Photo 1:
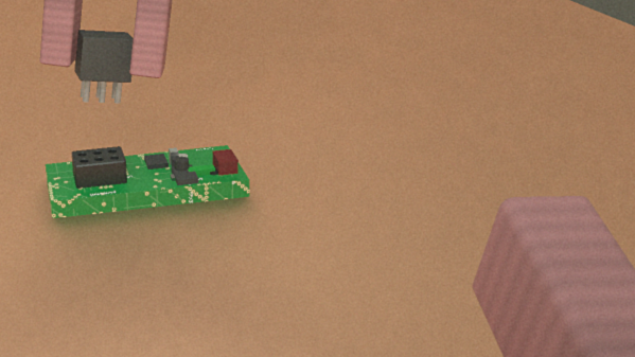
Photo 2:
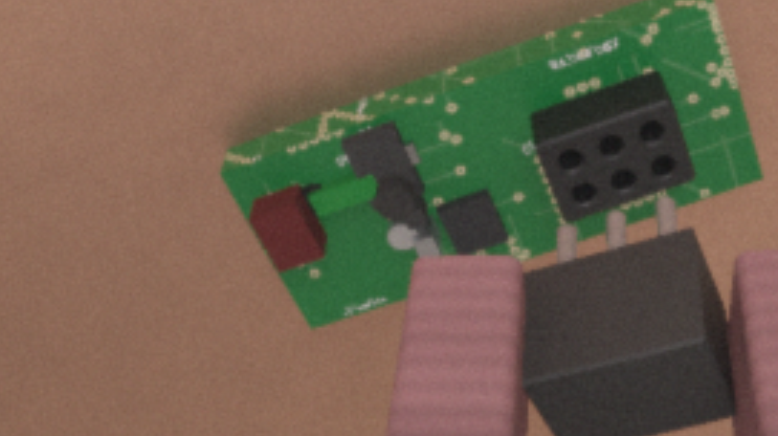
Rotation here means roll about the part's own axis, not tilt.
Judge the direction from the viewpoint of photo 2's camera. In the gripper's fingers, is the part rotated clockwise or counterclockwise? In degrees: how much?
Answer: Counterclockwise, 19°
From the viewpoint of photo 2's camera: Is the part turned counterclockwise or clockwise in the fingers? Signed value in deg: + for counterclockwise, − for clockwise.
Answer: 19
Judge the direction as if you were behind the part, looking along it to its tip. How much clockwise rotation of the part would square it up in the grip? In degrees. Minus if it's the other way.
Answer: 19
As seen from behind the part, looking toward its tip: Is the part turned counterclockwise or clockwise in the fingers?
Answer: Counterclockwise
